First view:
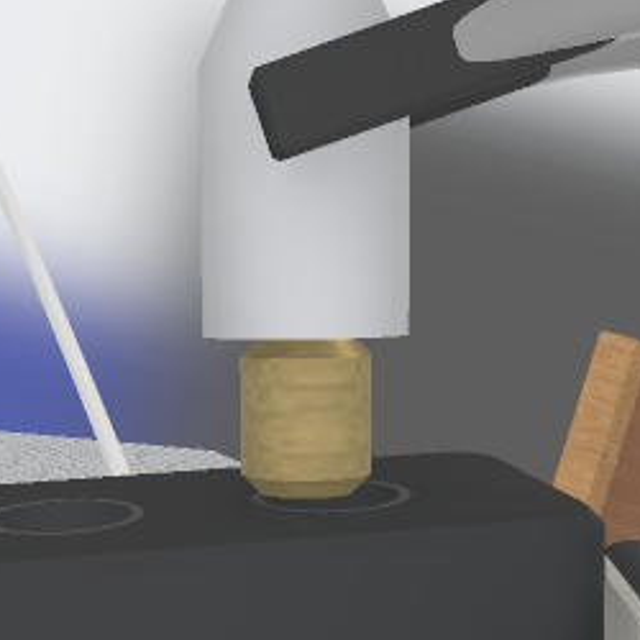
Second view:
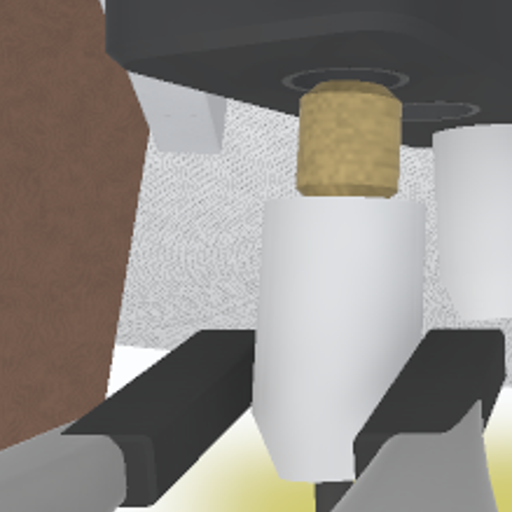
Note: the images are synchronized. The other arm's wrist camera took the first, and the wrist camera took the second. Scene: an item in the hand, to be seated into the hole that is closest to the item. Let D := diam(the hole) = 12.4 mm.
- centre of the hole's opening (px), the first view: (330, 495)
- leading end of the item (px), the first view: (306, 492)
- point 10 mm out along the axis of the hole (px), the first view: (328, 385)
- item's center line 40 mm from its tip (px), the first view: (303, 32)
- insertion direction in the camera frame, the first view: [0.04, 0.98, 0.22]
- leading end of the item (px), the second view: (352, 87)
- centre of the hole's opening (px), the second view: (346, 80)
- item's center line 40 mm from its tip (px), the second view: (336, 433)
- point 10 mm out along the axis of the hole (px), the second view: (349, 164)
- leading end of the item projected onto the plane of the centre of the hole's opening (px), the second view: (352, 84)
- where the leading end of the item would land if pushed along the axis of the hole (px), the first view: (306, 496)

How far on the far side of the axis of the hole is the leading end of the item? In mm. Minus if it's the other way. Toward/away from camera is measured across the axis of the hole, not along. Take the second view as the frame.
2.1

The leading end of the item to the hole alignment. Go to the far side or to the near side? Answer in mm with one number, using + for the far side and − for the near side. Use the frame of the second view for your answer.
-2.1

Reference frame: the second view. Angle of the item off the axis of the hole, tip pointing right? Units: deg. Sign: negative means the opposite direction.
4

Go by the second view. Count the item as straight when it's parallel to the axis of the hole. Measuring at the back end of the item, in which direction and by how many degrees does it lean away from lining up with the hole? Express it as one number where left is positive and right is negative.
+4°

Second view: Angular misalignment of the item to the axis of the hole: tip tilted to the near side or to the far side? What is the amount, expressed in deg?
0 deg
